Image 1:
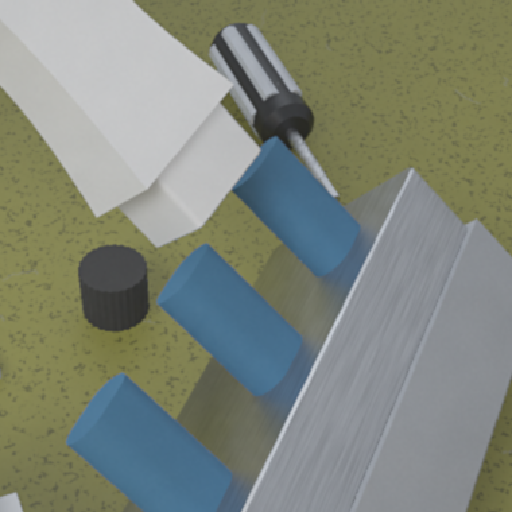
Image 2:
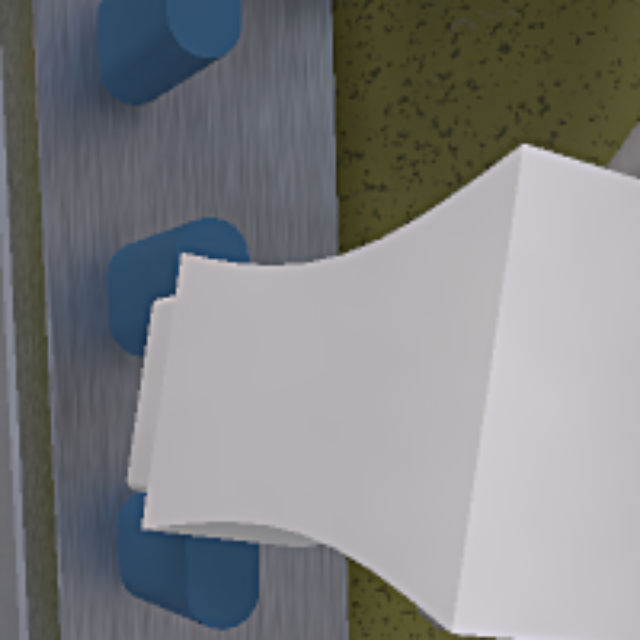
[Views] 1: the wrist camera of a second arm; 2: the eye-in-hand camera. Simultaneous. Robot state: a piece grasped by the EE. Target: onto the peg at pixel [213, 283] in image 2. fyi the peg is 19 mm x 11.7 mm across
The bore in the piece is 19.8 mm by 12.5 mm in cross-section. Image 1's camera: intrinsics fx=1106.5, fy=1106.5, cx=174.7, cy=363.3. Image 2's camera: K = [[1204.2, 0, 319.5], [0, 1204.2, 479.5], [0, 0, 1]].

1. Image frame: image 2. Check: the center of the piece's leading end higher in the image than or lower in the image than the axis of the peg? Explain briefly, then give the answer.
Leading end at (204,404), peg at (213,283)
Gap along the axis ≈ 5.5 mm
Pushed straight on, it lands at (189,404)
Its miss has a component of 117.0 px down in the image
Scale that way ≈ 6.94 px/mm
Offset = 117.0 / 6.94 = 16.9 mm
Answer: lower
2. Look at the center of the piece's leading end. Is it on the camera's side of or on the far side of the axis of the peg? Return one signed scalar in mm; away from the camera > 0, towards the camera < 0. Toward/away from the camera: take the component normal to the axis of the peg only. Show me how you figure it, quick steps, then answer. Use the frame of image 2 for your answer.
Image 2: leading end at (204,404), peg at (213,283)
Image 1: leading end at (209,199), peg at (182,273)
Let g be the gap along the axis, d the offset away from image 2's camera, and s the offset downward in image 2
s ≈ 16.9 mm
In image 2 it looks -5.2 mm out along the axis: 0.4 g + 0.91 d - 0.11 s = -5.2
In image 1 it looks 7.2 mm out along the axis: 0.98 g + 0.15 d + 0.16 s = 7.2
Solving: g = 5.5 mm, d = -6.1 mm
Answer: -6.1
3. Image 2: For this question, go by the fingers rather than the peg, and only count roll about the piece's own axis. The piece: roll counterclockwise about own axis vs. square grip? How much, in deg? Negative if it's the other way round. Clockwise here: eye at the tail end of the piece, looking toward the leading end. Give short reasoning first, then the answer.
Across its leading end, its midline runs from (190,497) to (218,310)
Square in the fingers, that would run from (207,498) to (201,308)
So it's rolled about 11° clockwise
Answer: -11
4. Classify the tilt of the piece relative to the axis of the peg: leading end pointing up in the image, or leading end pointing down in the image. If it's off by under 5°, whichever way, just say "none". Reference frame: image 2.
none
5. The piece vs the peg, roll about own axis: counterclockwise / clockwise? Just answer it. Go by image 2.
clockwise
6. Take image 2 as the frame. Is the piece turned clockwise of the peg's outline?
Yes.
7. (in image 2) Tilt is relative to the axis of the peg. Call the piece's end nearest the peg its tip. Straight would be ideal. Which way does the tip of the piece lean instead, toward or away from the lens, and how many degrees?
Away from the lens, 3°
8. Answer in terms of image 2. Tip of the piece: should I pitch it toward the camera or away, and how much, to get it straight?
Toward, 3°
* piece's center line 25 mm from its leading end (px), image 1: (132,116)
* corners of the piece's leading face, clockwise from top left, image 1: (215,173), (263,148), (201,228), (155,249)
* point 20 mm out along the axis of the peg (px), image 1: (117,209)
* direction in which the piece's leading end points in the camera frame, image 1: [0.67, 0.68, 0.30]
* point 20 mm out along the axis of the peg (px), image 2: (274,269)
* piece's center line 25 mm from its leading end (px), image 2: (275,405)
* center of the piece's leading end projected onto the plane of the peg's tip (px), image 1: (225,216)
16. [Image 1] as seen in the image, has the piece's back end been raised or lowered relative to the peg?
it's been raised.
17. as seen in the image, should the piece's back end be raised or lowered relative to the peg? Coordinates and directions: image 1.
it should be lowered.
